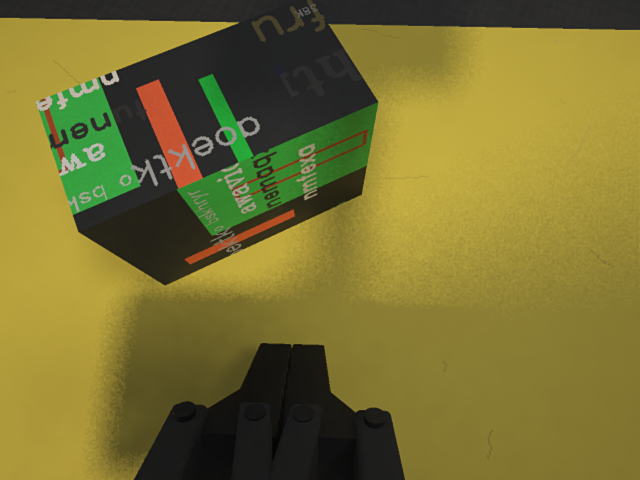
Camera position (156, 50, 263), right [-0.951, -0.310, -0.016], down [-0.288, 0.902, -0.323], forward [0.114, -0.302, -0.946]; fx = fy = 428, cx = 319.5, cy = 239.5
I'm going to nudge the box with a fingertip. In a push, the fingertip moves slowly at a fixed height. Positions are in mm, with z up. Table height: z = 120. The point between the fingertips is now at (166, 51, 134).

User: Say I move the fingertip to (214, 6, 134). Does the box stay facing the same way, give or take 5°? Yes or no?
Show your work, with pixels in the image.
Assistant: The push goes from (292, 377) to (201, 193).
In the image, it goes mostly up.
The center of mass is at (229, 156). Projected to the push's height, it's at (237, 176).
The push's line passes left of the center of mass.
Pushing up, left of the center of mass, turns it clockwise.
Answer: No
